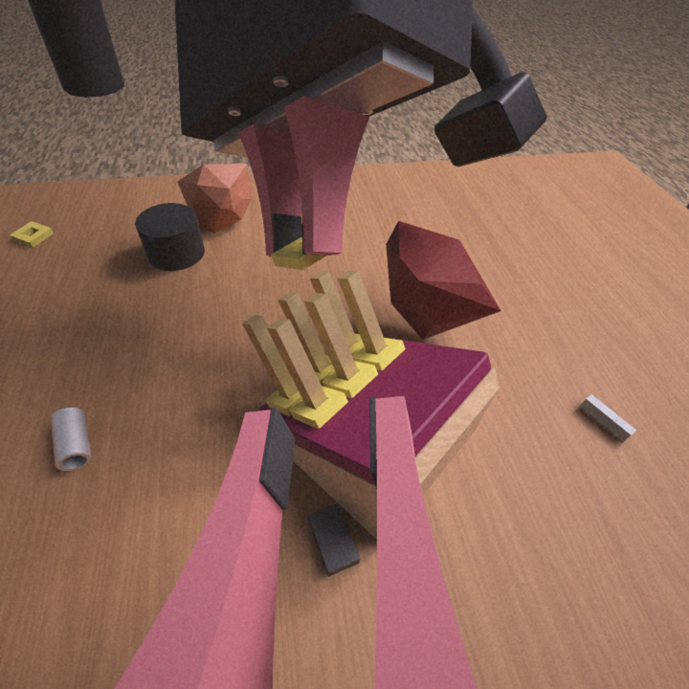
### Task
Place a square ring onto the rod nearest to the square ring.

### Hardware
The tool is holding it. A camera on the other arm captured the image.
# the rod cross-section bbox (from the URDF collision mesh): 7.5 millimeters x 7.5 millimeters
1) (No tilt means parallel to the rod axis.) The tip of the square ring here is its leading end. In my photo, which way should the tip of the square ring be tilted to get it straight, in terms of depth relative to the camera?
Toward the camera

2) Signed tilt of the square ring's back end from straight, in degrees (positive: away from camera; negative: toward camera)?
-6°

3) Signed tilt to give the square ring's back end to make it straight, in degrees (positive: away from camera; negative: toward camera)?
+6°

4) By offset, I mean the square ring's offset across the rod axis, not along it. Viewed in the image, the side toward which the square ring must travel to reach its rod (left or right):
Left

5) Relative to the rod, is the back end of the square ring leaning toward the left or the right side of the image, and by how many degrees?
Toward the right side, 5 degrees
